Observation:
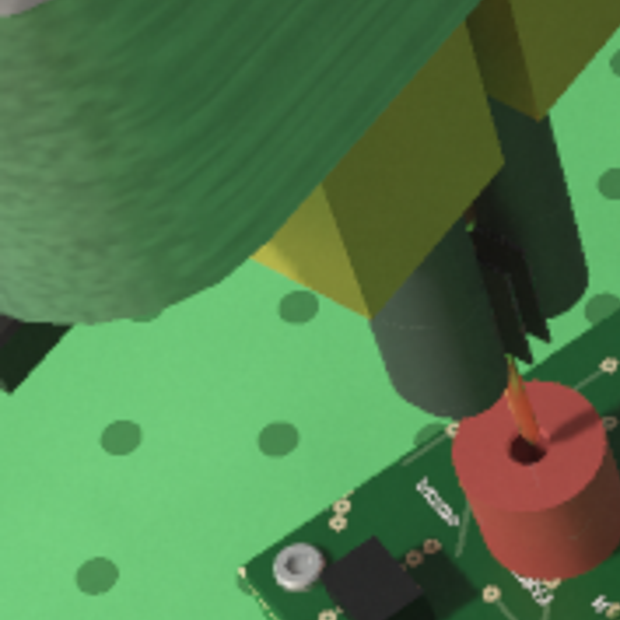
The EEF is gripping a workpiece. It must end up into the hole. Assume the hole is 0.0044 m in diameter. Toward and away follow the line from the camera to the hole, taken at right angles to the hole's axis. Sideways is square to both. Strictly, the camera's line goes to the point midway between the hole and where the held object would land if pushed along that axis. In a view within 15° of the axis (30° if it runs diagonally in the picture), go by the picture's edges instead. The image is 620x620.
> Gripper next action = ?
It's lined up and straight, so guide it straight in.
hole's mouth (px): (529, 445)
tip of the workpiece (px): (534, 444)
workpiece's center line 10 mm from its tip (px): (518, 399)
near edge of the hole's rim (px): (534, 461)
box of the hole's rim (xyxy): [509, 429, 548, 462]
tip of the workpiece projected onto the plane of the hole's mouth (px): (536, 448)
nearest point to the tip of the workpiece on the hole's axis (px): (527, 441)
